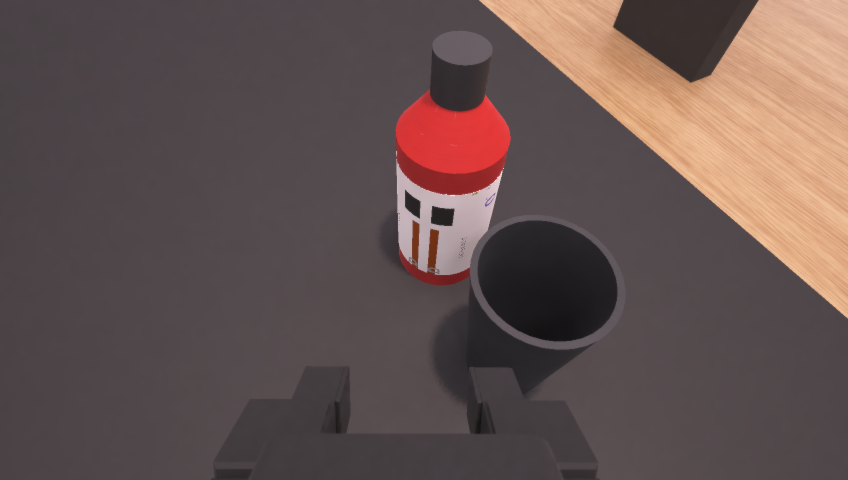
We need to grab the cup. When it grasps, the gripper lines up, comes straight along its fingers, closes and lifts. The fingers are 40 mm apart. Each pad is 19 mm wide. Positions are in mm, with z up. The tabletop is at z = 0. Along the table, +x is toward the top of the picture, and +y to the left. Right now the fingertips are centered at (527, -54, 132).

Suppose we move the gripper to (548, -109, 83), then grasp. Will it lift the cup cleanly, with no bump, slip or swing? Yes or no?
No

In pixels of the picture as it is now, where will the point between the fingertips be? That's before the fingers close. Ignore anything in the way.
(527, 376)

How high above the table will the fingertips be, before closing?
83 mm

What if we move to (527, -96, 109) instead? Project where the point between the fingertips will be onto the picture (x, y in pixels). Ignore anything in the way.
(515, 408)

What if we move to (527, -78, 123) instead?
(475, 397)
